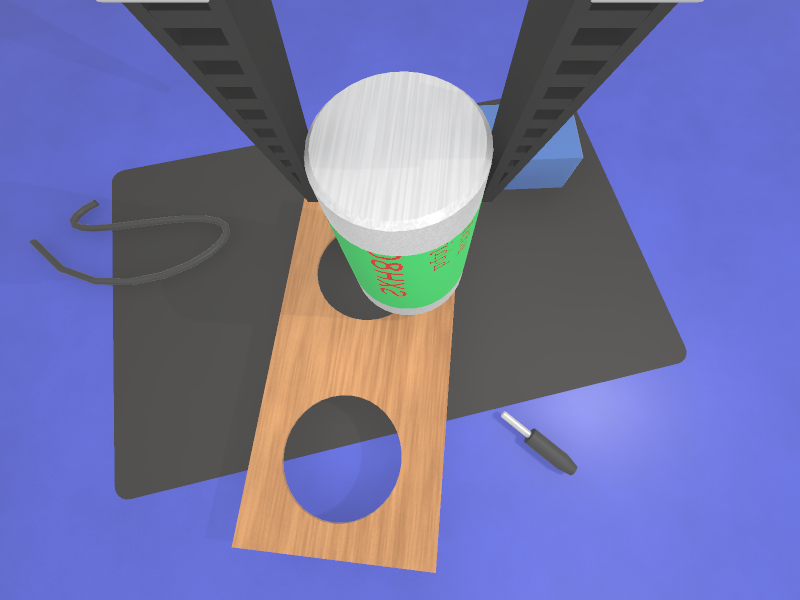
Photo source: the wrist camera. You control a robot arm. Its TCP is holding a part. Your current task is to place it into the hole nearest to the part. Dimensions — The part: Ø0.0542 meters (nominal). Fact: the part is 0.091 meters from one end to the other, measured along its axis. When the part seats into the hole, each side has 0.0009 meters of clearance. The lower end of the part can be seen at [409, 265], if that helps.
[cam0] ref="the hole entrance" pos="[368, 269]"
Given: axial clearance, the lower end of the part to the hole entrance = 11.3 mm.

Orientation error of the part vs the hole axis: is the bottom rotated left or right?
Right
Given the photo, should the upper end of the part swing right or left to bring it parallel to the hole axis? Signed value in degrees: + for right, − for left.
3
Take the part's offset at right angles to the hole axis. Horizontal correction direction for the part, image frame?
left
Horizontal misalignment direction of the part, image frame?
right
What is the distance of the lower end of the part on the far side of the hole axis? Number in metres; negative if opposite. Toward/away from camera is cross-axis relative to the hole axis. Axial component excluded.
-0.004
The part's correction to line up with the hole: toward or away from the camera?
Away
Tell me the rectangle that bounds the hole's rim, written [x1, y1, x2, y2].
[317, 223, 420, 319]
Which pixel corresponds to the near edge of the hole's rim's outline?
[371, 319]
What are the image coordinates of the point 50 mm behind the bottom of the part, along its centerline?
[404, 215]
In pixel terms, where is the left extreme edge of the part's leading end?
[360, 269]
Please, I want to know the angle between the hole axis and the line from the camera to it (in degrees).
22°
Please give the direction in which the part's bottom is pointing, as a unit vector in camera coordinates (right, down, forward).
[0.06, 0.29, 0.95]
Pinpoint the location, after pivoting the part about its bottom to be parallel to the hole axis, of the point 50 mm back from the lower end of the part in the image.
[412, 215]
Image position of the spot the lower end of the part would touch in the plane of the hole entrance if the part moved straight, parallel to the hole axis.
[408, 273]
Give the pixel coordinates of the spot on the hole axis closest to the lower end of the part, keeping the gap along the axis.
[366, 261]
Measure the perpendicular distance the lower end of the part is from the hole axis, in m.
0.022 m
